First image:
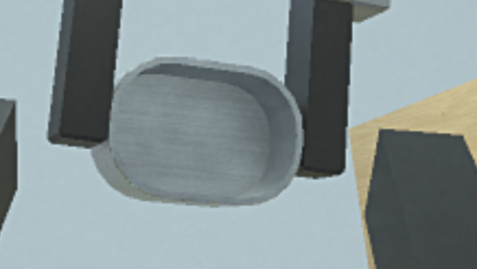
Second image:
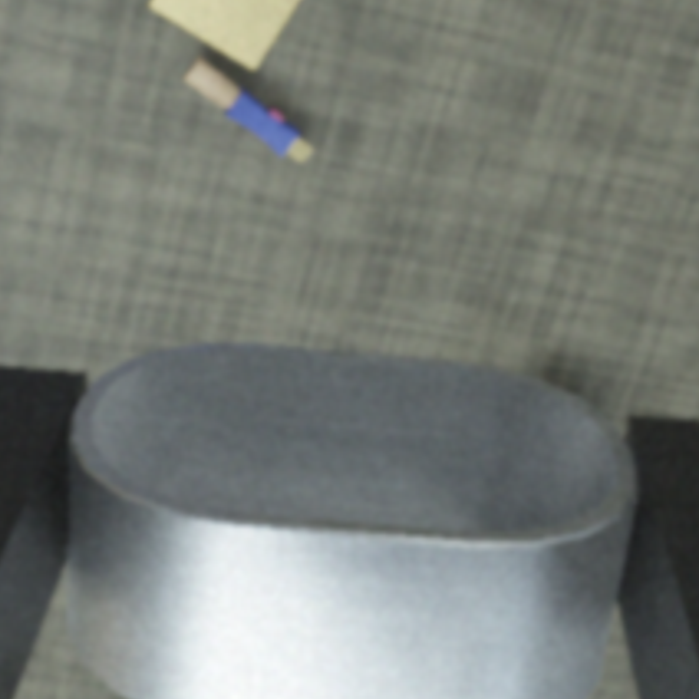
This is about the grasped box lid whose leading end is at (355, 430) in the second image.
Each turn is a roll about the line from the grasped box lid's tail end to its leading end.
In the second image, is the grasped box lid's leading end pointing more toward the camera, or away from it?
Toward
